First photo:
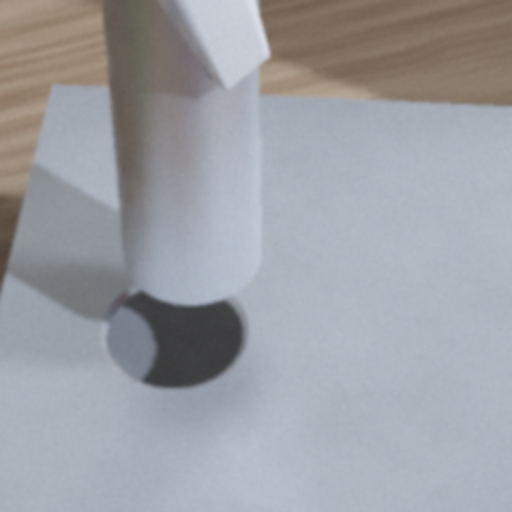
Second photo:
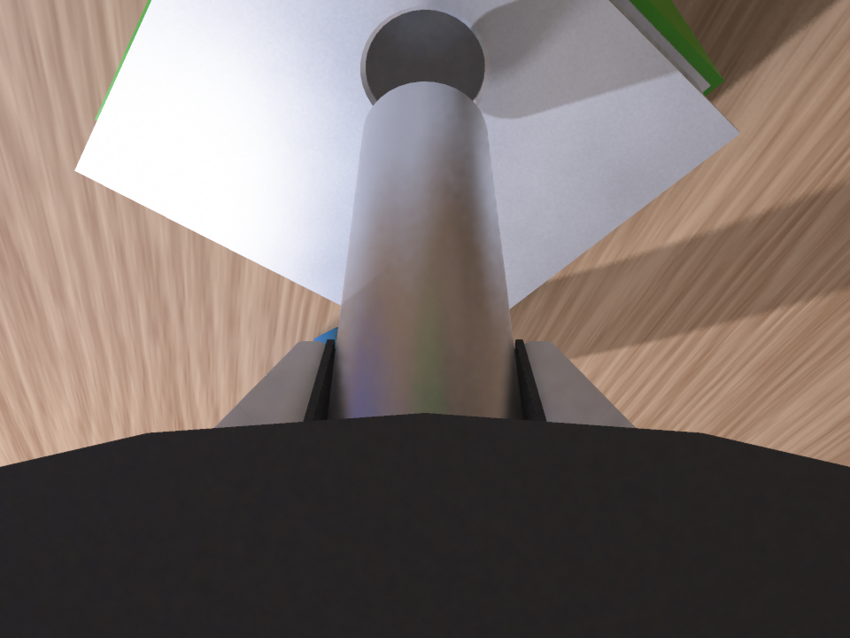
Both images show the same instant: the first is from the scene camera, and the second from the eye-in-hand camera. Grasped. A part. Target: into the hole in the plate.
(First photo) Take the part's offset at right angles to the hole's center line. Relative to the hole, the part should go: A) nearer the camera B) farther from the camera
A
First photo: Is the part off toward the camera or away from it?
away
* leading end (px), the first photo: (192, 252)
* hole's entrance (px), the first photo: (174, 330)
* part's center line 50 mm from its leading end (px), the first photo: (182, 62)
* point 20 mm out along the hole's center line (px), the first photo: (170, 263)
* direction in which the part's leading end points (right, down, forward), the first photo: [0.05, 0.77, 0.64]
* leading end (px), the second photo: (424, 141)
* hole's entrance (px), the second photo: (425, 73)
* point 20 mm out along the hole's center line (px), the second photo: (425, 119)
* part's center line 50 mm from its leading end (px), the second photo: (424, 311)
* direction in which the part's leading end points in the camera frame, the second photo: [0.00, -0.74, 0.67]
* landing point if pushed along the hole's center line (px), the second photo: (424, 93)
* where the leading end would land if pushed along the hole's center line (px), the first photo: (195, 320)
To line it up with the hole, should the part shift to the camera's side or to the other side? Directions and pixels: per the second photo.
the camera's side
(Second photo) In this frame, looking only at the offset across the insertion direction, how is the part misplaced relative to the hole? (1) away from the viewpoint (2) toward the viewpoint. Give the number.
1
